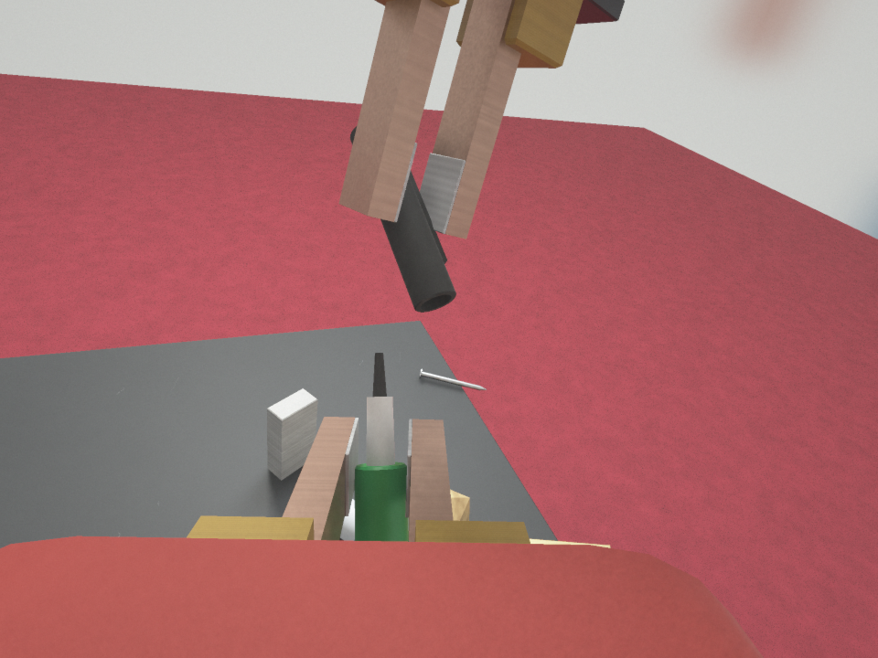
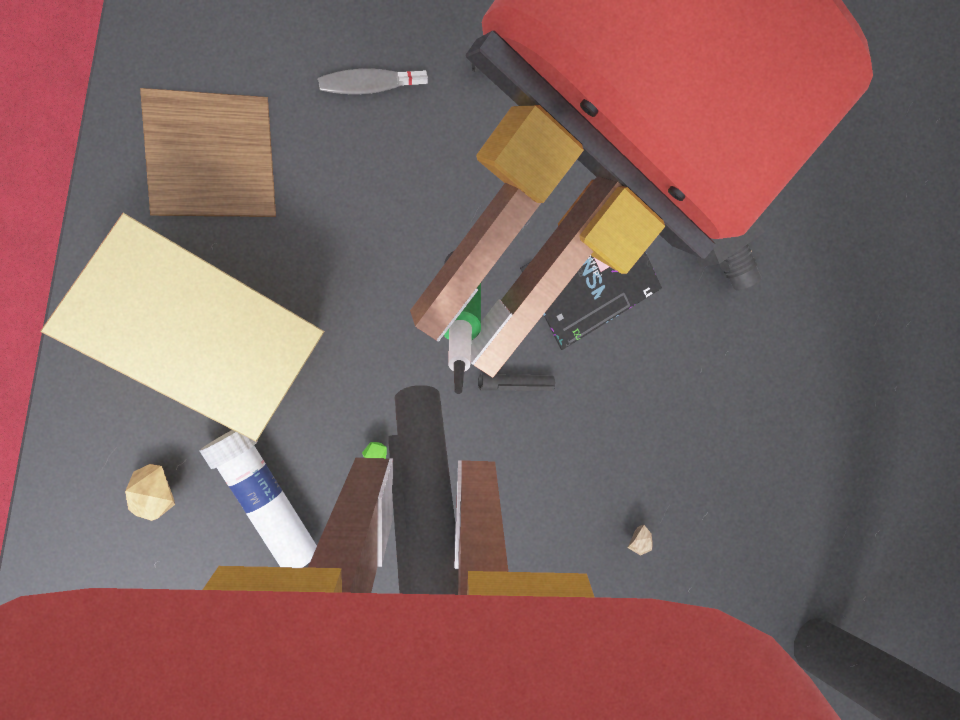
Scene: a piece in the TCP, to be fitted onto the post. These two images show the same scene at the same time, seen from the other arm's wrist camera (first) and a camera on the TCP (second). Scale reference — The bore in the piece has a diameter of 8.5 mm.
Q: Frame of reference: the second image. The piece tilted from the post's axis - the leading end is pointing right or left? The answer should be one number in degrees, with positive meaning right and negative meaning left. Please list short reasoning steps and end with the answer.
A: Leading end at [417, 395]
30 mm back along its center line: [428, 512]
If it were straight, that would be at [406, 494]
The difference has a component of 22.6 px right
At about 4.5 px/mm, that's 22.6 / 4.5 = 5.0 mm
Its rear end leans asin(5.0 / 30) = 10° that way, so its leading end points left
=> -10
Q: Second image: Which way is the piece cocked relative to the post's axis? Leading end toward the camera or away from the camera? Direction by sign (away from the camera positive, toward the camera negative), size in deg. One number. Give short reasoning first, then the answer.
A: If it were straight, the piece would be seen about 46° from end-on
It's seen about 64° from end-on
Its rear end leans 64 - 46 = 18° away from the camera, so its leading end points toward the camera
=> -18
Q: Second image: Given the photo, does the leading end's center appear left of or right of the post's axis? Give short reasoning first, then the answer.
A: Leading end at [417, 395], post at [458, 391]
Gap along the axis ≈ 12.3 mm
Pushed straight on, it lands at [420, 362]
Its miss has a component of 39.6 px left
Scale that way ≈ 3.64 px/mm
Offset = 39.6 / 3.64 = 10.9 mm
=> Left
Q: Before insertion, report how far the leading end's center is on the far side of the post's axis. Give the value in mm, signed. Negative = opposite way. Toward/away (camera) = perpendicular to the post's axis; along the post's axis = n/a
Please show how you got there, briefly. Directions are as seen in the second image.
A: The second image: leading end at [417, 395], post at [458, 391]
The first image: leading end at [435, 302], post at [379, 353]
Let g be the gap along the axis, d the offset away from the second image's camera, and s the offset to the right in the second image
s ≈ -10.9 mm
In the second image it looks 1.3 mm out along the axis: 0.71 g + 0.7 d + 0.03 s = 1.3
In the first image it looks 12.6 mm out along the axis: 1.0 g - 0.09 d + 0.05 s = 12.6
Solving: g = 12.2 mm, d = -10.1 mm
=> -10.1
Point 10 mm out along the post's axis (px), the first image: [378, 314]
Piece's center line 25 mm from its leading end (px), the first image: [403, 220]
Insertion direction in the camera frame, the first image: [0.03, 0.99, -0.14]
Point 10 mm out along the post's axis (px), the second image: [457, 417]
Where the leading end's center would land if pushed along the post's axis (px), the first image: [437, 350]
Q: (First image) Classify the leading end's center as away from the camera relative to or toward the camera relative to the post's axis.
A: Toward
